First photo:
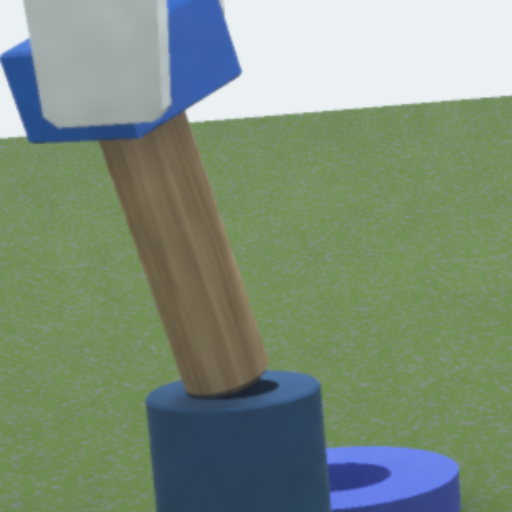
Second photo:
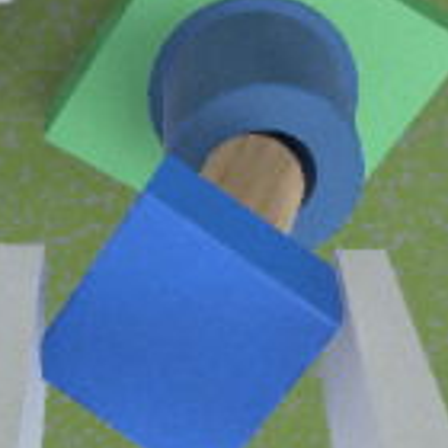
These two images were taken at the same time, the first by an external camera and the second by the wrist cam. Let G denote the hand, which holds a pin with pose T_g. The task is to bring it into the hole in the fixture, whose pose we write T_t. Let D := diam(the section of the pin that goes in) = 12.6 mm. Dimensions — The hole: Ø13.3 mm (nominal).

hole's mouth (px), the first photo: [232, 389]
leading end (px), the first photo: [229, 380]
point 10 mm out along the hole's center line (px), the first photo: [226, 320]
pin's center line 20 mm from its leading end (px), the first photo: [185, 253]
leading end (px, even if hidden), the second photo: [253, 182]
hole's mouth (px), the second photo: [264, 177]
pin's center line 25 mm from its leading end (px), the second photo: [223, 246]
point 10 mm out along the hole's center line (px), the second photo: [269, 215]
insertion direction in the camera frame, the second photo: [0.03, -0.55, 0.83]
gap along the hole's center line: 2 mm
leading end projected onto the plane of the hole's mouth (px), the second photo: [252, 176]
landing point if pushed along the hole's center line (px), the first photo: [230, 391]
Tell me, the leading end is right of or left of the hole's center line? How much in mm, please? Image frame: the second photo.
1 mm left
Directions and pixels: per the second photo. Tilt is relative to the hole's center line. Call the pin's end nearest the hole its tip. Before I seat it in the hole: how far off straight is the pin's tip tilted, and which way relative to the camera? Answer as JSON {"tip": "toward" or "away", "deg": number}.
{"tip": "away", "deg": 12}
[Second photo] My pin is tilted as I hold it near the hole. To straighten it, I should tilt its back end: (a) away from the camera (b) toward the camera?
a
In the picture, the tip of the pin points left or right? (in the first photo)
right
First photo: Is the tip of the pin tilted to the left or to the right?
The tip is tilted to the right.
